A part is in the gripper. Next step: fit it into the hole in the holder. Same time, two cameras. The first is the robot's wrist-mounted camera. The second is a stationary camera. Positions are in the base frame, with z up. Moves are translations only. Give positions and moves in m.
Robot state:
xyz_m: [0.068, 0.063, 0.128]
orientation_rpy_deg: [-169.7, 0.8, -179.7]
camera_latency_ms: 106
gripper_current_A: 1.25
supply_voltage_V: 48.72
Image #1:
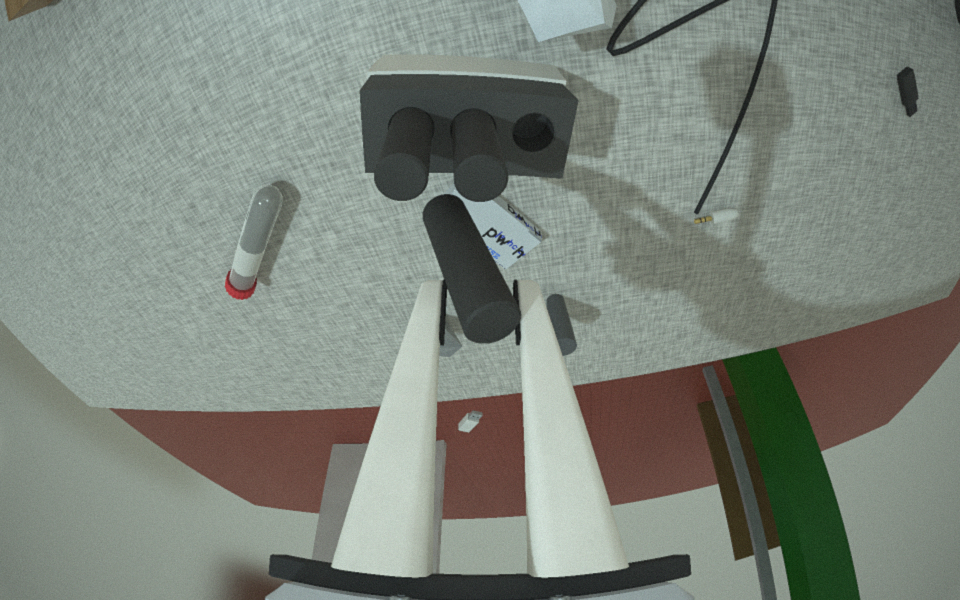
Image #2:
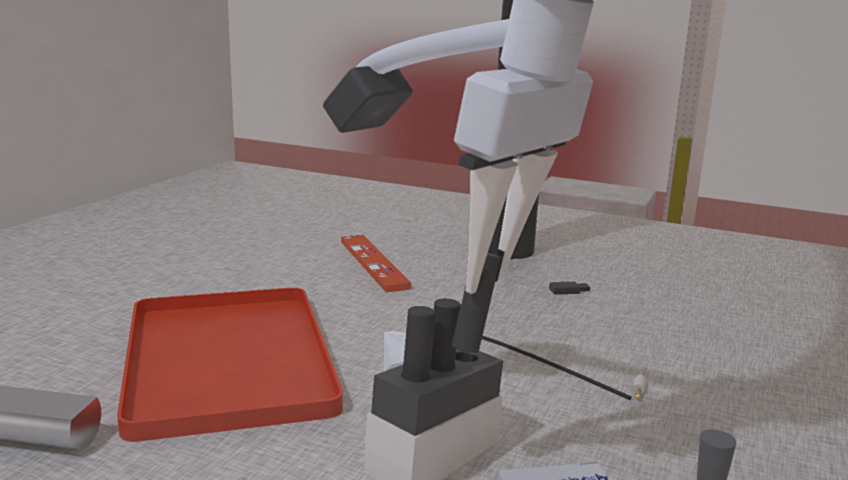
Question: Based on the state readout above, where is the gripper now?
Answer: [0.068, 0.063, 0.128]
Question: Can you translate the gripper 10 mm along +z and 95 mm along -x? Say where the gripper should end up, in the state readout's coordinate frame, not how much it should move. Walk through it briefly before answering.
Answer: Now at [0.068, 0.063, 0.128]
Move by [-0.095, 0.000, 0.010]
x: 0.068 - 0.095 = -0.027
y: 0.063 + 0.000 = 0.063
z: 0.128 + 0.010 = 0.138
Answer: [-0.027, 0.063, 0.138]
